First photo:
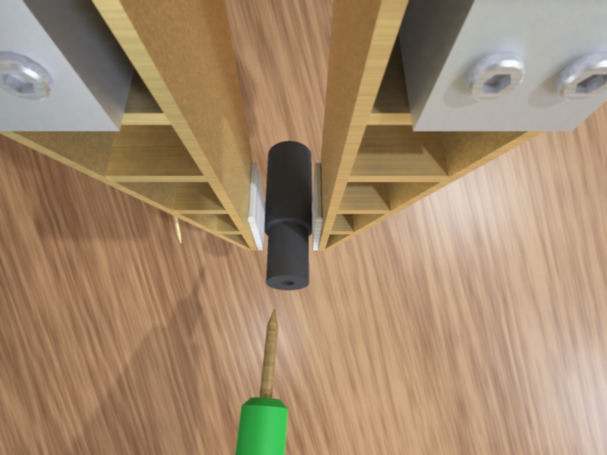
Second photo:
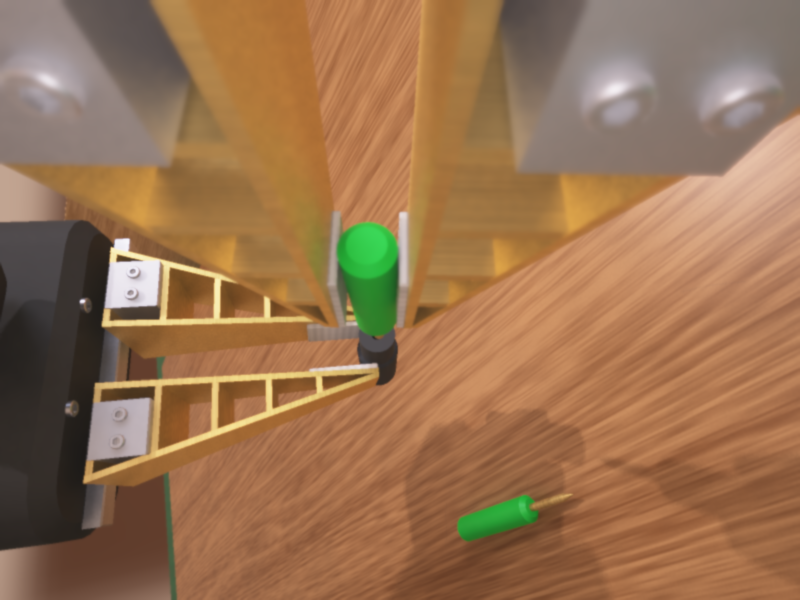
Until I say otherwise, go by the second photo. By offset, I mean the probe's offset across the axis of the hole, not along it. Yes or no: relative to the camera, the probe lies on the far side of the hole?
No

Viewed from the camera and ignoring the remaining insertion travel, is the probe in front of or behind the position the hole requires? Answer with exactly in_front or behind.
in_front

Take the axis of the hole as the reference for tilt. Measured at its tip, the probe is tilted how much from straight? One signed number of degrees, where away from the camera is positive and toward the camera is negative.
+3.6°

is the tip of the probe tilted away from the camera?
yes

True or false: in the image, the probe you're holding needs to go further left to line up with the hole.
True

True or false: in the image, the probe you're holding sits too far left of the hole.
False

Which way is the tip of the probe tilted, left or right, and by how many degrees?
Right, 1.6 degrees
